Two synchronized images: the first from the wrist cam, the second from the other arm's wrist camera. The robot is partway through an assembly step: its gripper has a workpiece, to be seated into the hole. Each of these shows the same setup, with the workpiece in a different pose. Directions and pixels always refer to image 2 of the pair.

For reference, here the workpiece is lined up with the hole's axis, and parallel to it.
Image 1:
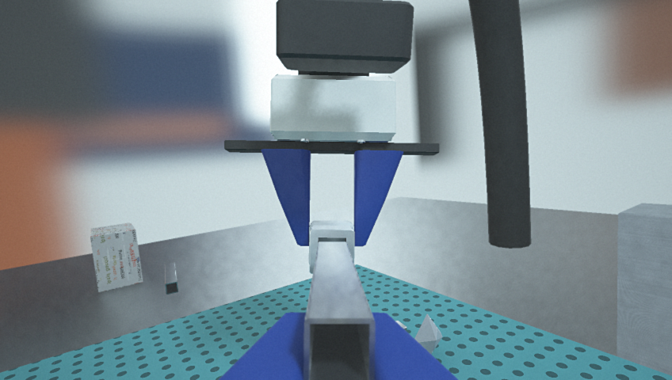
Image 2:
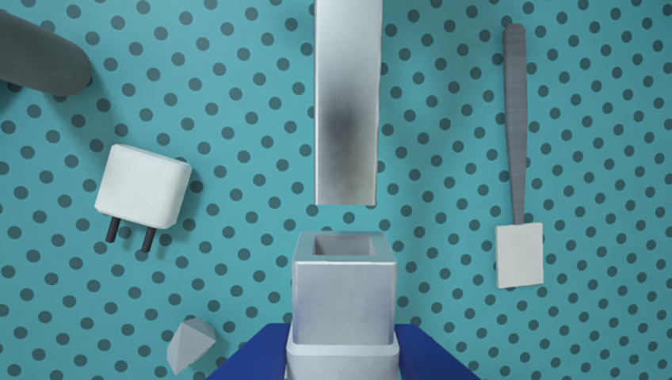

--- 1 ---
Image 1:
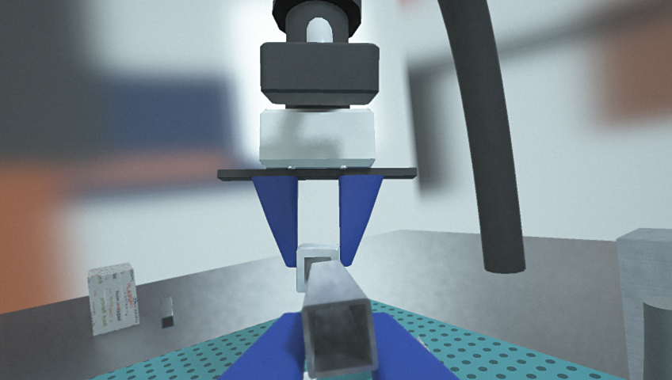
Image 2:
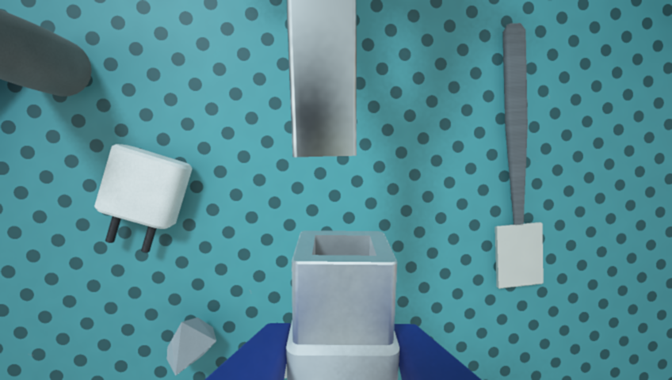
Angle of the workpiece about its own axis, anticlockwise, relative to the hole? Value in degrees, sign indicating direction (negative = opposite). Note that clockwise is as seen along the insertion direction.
6

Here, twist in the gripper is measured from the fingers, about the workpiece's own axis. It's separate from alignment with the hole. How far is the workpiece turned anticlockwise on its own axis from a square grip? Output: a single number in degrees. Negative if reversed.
7
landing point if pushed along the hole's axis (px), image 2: (322, 244)
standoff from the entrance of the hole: 24.1 mm
